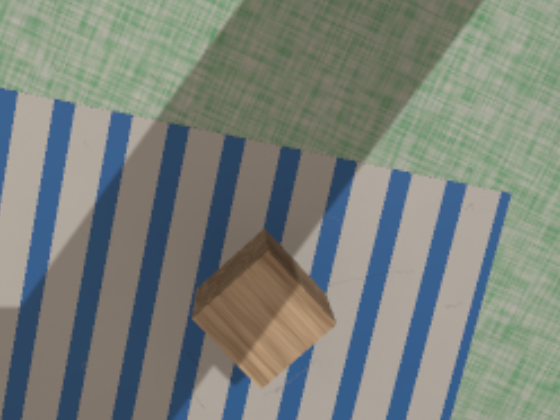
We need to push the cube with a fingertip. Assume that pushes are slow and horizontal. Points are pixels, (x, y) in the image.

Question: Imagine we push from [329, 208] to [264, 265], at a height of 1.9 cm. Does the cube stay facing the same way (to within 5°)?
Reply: No
